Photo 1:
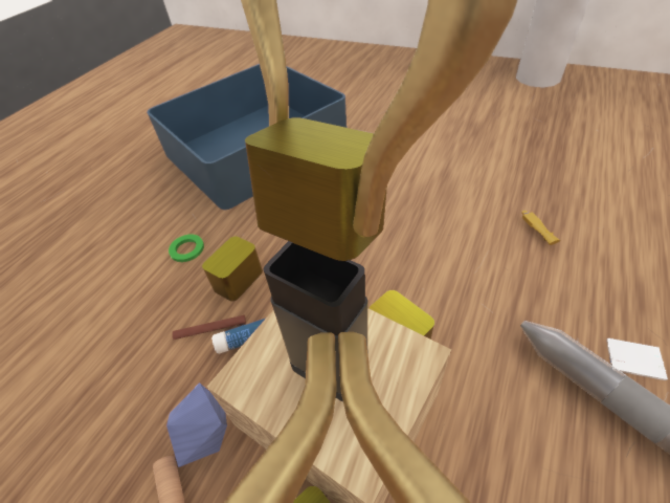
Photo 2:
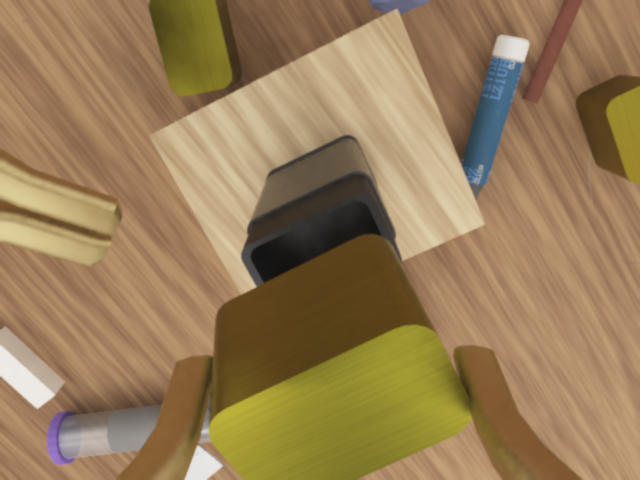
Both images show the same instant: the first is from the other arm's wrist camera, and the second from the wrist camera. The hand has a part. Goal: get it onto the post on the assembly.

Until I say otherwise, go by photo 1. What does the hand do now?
Swing the part's tail end 5° left and 10° towards the camera, pivoting on its leading end. Shift the part 4.9 mm left and 1.8 mm towards the camera. Then slide it straight on.

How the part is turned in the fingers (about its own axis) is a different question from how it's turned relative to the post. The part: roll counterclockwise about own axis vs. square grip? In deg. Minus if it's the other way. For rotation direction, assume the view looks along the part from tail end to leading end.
24
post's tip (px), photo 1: (313, 269)
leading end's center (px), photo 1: (319, 225)
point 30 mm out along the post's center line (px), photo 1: (304, 213)
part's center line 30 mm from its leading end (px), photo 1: (317, 146)
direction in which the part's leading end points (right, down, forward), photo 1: [0.02, 0.79, 0.61]
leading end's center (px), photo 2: (320, 315)
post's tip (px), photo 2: (321, 259)
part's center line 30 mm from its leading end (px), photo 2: (342, 414)
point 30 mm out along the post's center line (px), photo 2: (321, 311)
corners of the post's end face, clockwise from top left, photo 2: (235, 250), (369, 188), (406, 267), (277, 324)
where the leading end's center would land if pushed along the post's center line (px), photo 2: (320, 277)
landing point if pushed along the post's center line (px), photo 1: (324, 264)
